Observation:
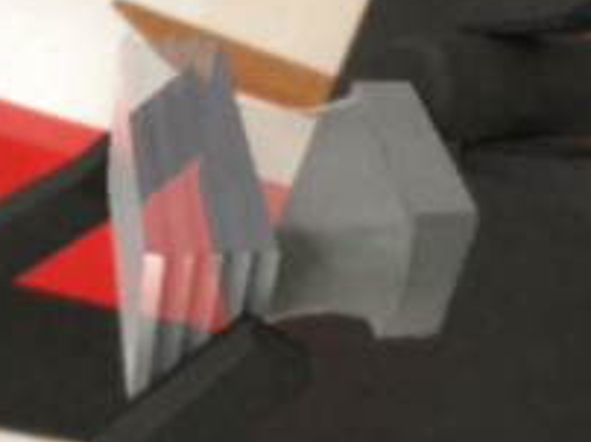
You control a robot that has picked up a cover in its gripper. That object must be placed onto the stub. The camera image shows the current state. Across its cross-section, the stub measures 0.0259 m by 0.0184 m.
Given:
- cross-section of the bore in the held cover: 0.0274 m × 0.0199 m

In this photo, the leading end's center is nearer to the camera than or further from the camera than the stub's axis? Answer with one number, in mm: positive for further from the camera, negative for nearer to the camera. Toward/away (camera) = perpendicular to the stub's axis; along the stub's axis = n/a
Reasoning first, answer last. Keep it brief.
Leading end at (422, 203), stub at (400, 87)
Gap along the axis ≈ 4.2 mm
Pushed straight on, it lands at (445, 202)
Its miss has a component of 40.7 px nearer to the camera
Scale that way ≈ 3.05 px/mm
Offset = 40.7 / 3.05 = 13.3 mm
So: -13.3

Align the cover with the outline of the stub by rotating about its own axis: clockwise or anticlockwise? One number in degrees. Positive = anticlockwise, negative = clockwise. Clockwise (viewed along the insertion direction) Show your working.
Across its leading end, its midline runs from (404, 260) to (442, 140)
Matched to the stub, that would run from (421, 283) to (423, 122)
So it's rolled about 35° clockwise
So: +35

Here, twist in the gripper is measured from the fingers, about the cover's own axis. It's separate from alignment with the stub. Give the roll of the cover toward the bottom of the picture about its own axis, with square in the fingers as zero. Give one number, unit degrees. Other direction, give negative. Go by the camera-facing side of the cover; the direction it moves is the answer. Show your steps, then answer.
Across its leading end, its midline runs from (404, 260) to (442, 140)
Square in the fingers, that would run from (404, 261) to (442, 140)
So it's rolled about 1° toward the bottom of the picture
So: +1

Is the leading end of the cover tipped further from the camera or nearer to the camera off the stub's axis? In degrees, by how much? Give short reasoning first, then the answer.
If it were straight, the cover would be seen about 60° from end-on
It's seen about 67° from end-on
Its tail end leans 67 - 60 = 7° further from the camera, so its leading end points nearer to the camera
So: nearer, 7°

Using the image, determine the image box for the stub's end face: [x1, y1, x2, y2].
[371, 46, 432, 130]

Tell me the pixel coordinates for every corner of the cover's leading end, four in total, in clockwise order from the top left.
(409, 77), (481, 215), (436, 339), (376, 193)

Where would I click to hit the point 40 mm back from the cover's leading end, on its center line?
(169, 209)

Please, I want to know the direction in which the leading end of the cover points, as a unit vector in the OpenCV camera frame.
[0.96, 0.01, 0.27]

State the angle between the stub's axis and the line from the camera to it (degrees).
61°

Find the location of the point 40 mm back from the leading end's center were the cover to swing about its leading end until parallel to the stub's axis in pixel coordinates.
(177, 216)

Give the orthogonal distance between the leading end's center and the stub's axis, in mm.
23.3 mm
